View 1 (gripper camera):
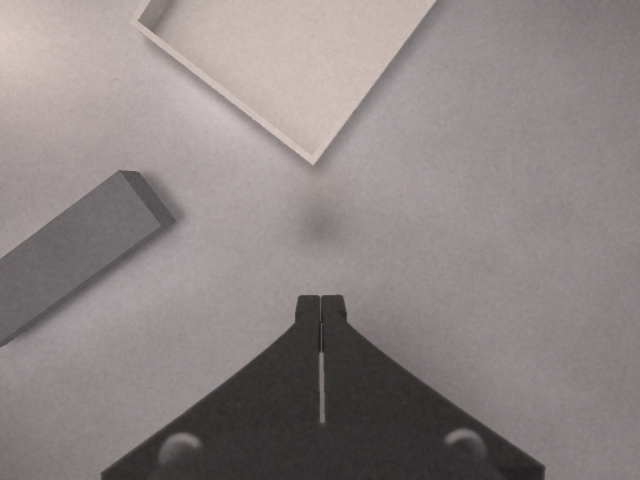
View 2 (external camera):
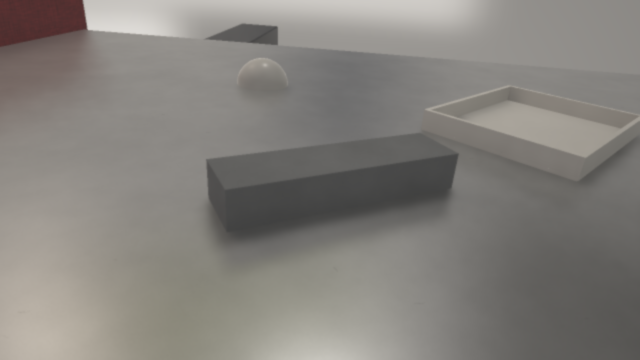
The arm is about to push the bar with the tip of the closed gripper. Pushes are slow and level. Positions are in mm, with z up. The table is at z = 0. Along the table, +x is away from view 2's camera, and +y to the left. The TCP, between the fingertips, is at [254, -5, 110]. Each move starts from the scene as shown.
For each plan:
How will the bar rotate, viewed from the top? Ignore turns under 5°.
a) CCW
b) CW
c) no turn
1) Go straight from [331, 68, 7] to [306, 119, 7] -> c
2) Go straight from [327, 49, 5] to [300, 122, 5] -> c
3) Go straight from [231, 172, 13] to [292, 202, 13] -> b
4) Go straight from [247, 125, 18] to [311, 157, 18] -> a
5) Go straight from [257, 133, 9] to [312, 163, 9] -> a
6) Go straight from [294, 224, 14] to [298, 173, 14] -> c
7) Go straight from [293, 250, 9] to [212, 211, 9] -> a
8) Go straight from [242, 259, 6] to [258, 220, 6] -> c
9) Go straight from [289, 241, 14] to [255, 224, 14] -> a
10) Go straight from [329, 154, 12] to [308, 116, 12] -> b
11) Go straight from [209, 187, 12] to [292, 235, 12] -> b
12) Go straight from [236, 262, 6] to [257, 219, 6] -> c
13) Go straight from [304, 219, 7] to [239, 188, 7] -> a
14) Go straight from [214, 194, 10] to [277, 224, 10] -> b
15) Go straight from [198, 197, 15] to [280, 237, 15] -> b
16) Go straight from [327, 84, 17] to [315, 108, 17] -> c
